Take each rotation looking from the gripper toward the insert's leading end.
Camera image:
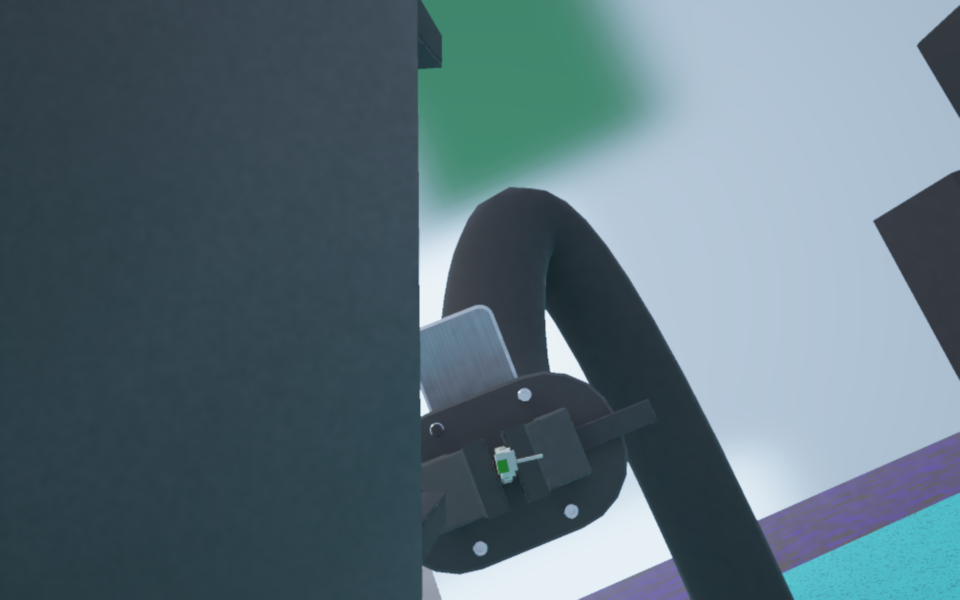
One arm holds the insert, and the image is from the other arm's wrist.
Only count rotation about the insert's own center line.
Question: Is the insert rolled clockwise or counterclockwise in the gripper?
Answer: Counterclockwise
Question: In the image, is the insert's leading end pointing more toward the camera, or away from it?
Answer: Toward
